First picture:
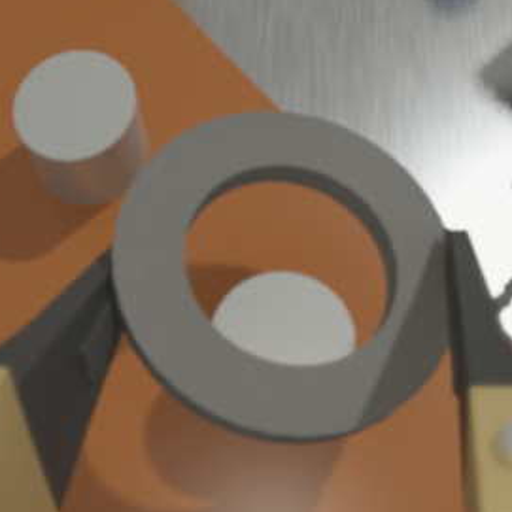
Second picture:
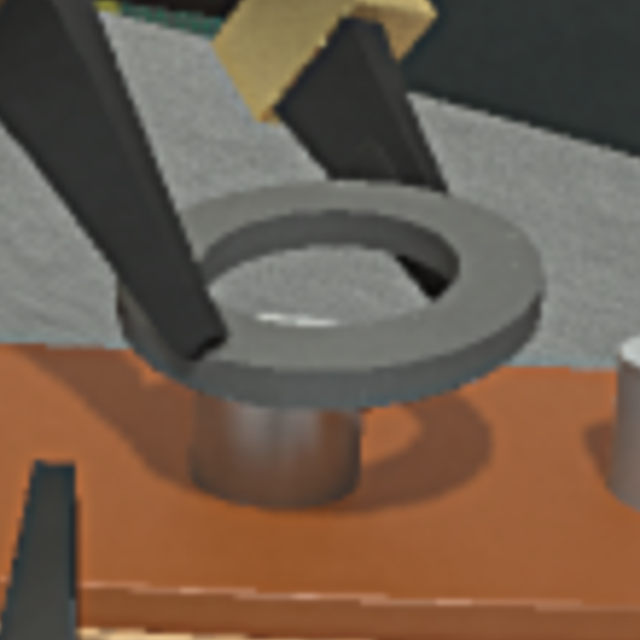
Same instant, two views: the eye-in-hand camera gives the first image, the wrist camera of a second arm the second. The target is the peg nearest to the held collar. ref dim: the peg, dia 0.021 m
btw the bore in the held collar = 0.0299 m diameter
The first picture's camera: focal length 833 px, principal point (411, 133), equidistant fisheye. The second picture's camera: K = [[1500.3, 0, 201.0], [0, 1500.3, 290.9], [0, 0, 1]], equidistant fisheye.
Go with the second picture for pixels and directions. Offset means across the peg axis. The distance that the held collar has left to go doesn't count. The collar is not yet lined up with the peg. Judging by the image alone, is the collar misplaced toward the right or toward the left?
Toward the right

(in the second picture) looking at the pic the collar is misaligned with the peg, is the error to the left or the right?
to the right

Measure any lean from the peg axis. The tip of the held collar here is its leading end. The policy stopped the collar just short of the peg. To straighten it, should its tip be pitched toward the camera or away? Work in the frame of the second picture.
Its tip should be pitched toward the camera.

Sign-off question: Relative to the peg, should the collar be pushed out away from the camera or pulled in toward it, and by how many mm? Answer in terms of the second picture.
Out away from the camera, 5.5 mm

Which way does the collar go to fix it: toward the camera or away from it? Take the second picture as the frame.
Away from the camera, 5.5 mm.

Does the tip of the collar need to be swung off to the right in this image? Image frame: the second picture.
No.

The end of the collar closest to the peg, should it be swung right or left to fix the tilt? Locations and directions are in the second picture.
It should be swung left.
